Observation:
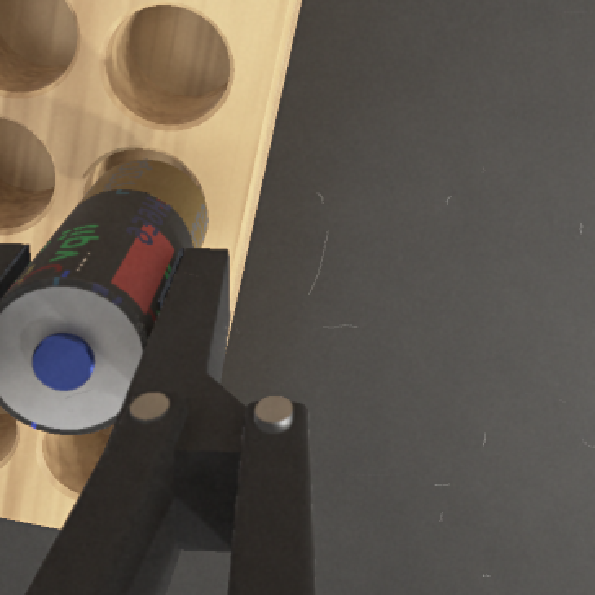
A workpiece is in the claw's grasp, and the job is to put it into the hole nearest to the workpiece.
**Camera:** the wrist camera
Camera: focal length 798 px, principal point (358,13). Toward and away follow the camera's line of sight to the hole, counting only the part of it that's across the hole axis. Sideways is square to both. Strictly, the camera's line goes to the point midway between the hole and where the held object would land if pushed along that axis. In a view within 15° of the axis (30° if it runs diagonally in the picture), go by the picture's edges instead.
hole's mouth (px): (141,206)
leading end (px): (146,217)
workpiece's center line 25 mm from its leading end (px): (112,276)
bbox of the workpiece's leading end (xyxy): [84, 158, 208, 274]
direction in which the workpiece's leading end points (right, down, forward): [-0.02, -0.17, 0.99]
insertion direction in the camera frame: [0.01, -0.22, 0.98]
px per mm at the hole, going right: 4.5
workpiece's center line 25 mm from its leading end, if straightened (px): (110,282)
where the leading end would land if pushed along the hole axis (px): (158,196)
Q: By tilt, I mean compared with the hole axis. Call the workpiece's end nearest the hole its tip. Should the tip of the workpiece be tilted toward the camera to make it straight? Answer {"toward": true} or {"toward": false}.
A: {"toward": true}
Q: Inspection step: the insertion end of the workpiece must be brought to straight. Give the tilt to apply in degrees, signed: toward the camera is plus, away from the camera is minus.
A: 3°
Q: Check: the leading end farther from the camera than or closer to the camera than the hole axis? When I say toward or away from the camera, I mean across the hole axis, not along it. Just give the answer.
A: closer
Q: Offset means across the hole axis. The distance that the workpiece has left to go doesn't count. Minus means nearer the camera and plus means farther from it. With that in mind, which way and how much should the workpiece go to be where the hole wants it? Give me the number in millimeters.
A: +4.2 mm
